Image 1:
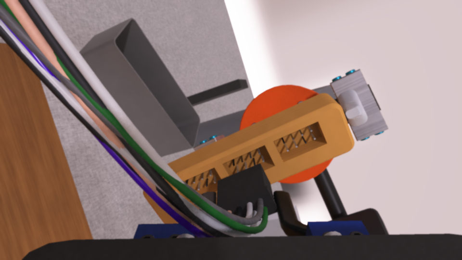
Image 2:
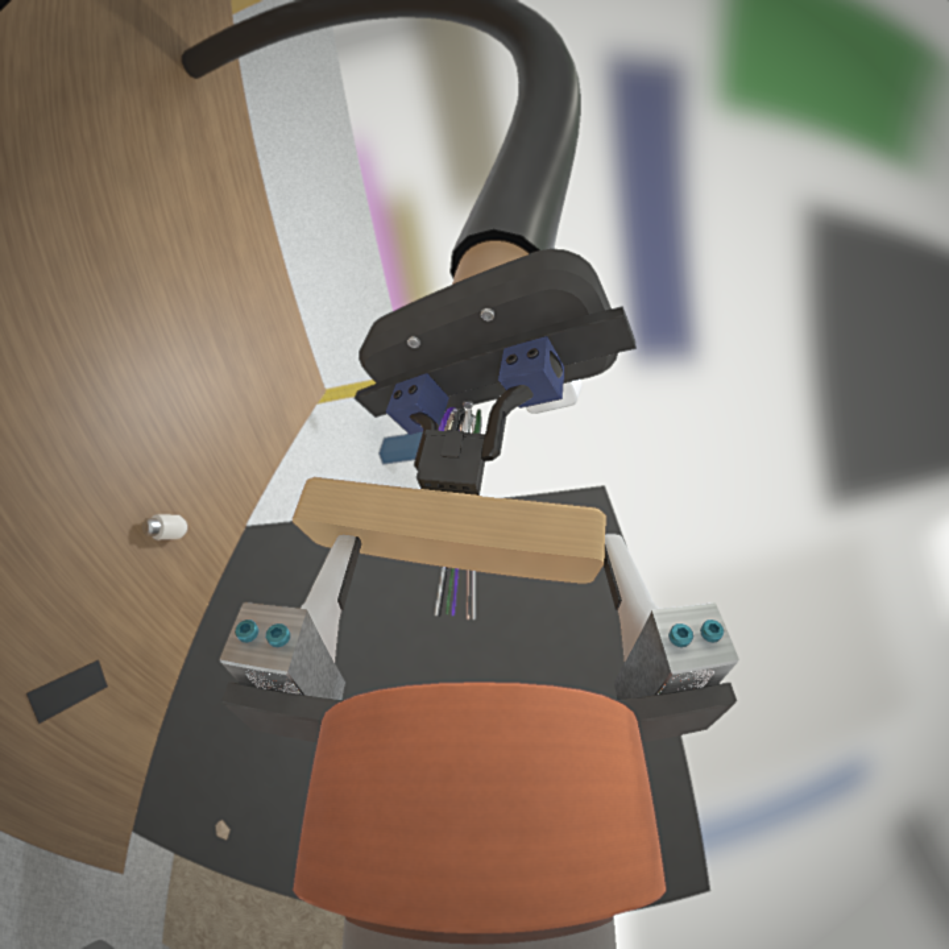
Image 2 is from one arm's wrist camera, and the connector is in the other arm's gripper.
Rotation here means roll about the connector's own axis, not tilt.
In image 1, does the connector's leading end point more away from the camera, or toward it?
away

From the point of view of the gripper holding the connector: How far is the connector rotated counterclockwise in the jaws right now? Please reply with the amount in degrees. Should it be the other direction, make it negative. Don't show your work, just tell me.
+25

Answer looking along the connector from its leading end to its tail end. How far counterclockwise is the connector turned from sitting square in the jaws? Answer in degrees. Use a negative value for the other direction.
-25

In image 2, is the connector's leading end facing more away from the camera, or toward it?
toward

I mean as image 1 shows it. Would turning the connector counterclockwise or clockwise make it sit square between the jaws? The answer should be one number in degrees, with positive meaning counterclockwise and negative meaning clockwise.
-25
